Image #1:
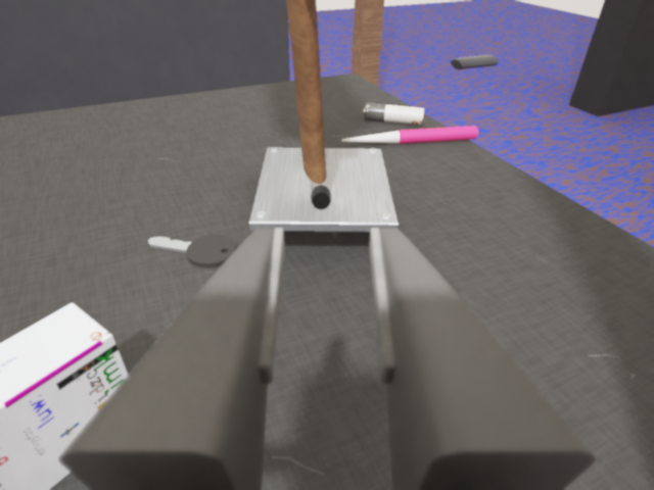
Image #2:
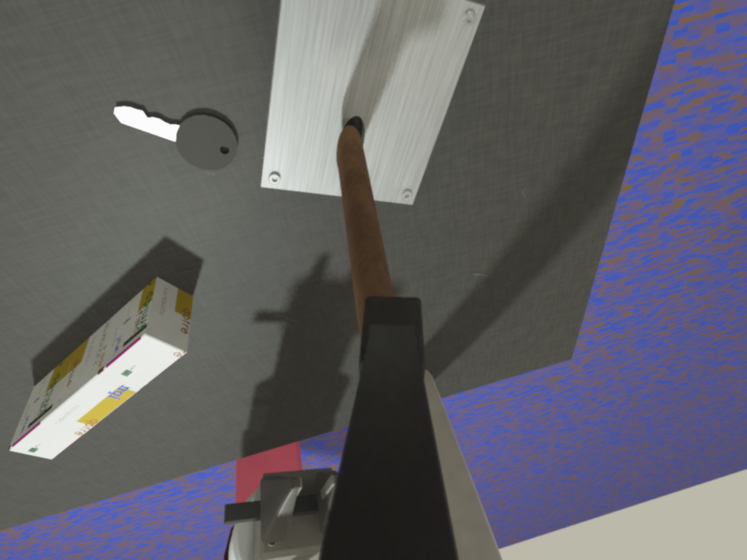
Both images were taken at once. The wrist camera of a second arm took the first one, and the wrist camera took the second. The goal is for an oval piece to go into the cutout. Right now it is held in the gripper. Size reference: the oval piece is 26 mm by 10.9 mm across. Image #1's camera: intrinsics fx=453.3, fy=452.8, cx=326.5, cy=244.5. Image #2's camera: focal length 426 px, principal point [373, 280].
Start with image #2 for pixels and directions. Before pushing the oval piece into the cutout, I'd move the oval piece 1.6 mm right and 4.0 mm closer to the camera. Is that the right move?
No. That move goes the wrong way. Swing the oval piece's rear end 7.4° right and 4.3° closer to the camera, pivoting on its tip. Twist it 14.8° clockwise, as seen from its rear end. Move the oval piece 1.6 mm right and 4.0 mm farther from the camera. Then guide it straight in.
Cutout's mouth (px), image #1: [321, 196]
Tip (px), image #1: [314, 169]
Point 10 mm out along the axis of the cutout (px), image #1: [321, 180]
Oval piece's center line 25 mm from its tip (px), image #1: [311, 127]
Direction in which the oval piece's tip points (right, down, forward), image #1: [0.05, 0.71, 0.70]
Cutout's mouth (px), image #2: [350, 145]
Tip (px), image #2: [350, 155]
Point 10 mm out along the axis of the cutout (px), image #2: [354, 156]
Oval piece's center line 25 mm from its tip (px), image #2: [356, 193]
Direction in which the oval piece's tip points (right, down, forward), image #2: [-0.13, -0.75, 0.65]
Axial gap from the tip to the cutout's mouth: 15.0 mm
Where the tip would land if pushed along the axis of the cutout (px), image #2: [343, 139]
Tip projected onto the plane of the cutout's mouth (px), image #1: [314, 194]
